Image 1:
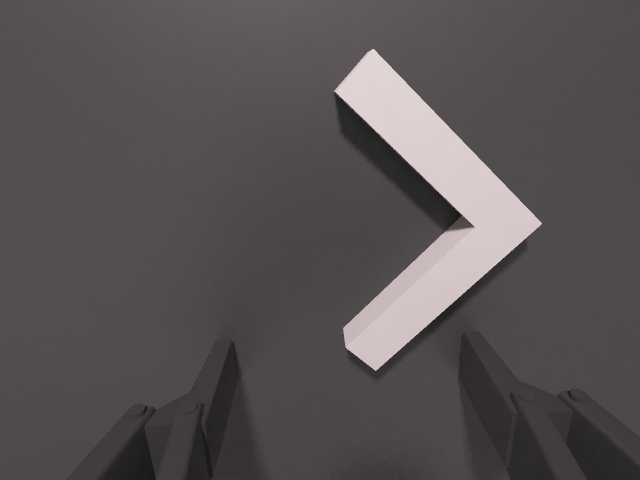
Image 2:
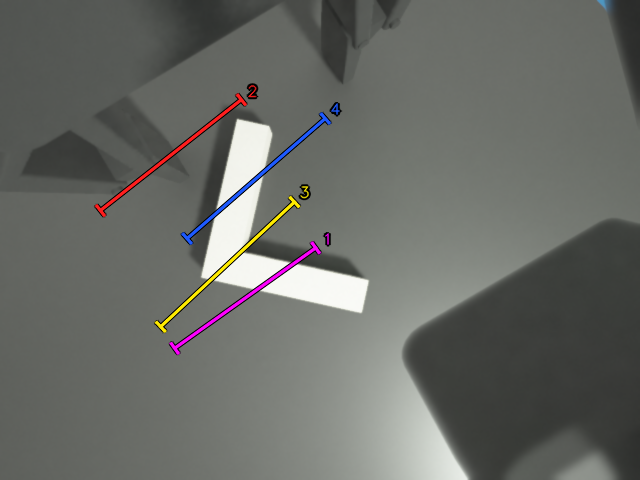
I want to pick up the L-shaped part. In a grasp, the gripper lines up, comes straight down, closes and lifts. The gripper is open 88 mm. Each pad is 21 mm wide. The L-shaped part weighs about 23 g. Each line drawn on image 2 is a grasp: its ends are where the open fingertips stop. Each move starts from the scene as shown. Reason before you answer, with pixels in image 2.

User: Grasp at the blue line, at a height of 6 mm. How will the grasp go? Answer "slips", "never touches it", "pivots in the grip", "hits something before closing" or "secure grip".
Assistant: Open fingertips: (187, 238) and (325, 118)
Way in: clear.
The fingers overlap it by 6 mm from their tips.
Width at the pads: 54 mm
Once gripped, the pads press on it head-on.
Weight: about 23 g
Center of mass: (266, 237), 26 mm horizontally from the middle of where it's gripped
The pads can hold that.
Answer: secure grip

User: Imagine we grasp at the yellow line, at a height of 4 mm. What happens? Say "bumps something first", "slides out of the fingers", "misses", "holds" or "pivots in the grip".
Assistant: Open fingertips: (160, 326) and (294, 202)
Way in: clear.
The fingers overlap it by 8 mm from their tips.
Width at the pads: 31 mm
Once gripped, the pads press on it about 20° from head-on.
Weight: about 23 g
Center of mass: (266, 237), 18 mm horizontally from the middle of where it's gripped
The pads can hold that.
Answer: holds
